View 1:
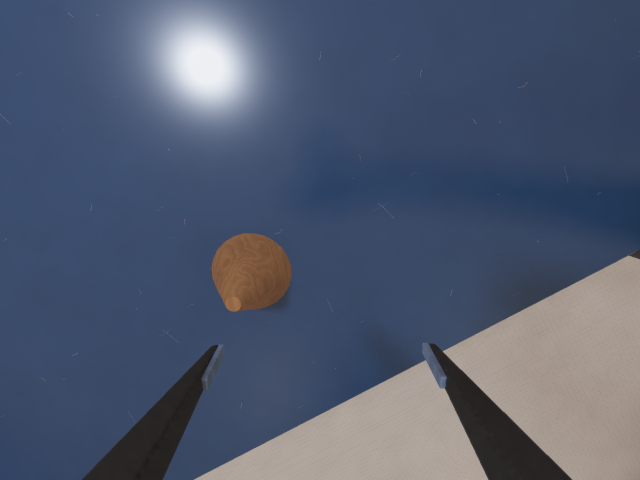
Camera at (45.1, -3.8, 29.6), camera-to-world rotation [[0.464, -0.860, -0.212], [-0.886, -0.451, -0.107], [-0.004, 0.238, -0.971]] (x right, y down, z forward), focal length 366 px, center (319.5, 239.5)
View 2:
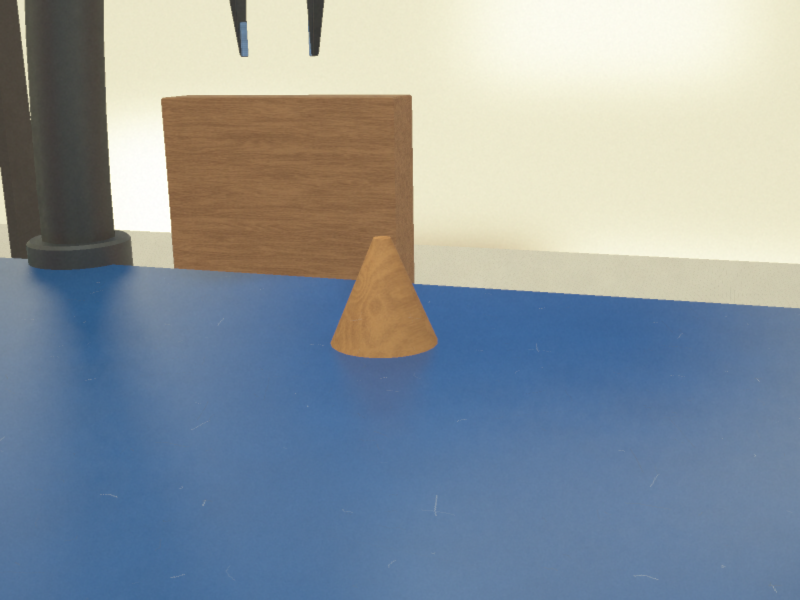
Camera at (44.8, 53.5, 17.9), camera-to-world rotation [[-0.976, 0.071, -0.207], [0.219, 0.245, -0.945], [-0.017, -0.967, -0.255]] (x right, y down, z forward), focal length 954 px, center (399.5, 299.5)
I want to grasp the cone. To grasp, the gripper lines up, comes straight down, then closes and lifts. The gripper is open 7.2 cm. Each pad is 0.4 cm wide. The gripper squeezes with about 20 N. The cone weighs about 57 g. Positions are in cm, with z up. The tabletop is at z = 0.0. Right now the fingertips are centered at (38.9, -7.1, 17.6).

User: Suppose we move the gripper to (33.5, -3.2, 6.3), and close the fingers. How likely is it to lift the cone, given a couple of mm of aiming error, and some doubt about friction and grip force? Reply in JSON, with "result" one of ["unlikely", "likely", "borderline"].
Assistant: {"result": "borderline"}

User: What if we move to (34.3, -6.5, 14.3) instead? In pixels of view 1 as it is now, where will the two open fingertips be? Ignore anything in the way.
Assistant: (191, 385) and (342, 384)

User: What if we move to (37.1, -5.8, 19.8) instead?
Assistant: (145, 412) and (374, 410)

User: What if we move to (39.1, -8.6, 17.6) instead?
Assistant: (265, 360) and (460, 359)

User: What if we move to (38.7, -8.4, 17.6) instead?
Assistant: (254, 367) and (448, 366)
